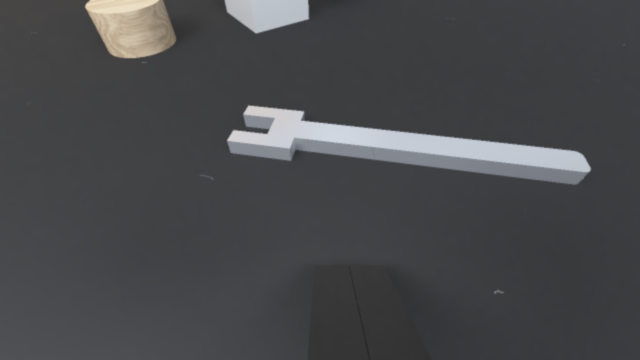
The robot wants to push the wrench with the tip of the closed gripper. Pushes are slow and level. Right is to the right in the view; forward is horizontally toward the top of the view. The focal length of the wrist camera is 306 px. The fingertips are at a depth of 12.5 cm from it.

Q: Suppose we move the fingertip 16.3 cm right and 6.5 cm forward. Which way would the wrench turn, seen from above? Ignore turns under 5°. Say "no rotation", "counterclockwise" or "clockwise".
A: no rotation

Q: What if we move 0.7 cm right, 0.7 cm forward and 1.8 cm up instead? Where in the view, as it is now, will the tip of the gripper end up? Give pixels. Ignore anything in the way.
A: (369, 238)
